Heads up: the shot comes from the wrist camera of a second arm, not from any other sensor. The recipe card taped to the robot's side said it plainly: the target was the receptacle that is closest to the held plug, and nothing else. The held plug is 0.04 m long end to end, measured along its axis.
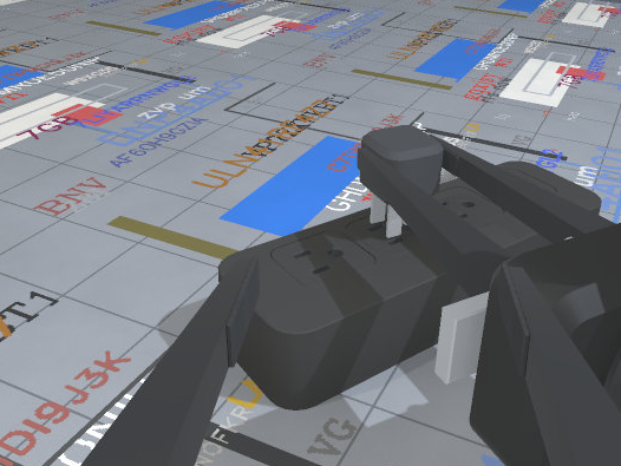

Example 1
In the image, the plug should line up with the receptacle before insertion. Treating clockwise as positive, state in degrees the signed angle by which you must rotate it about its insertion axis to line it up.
-8°
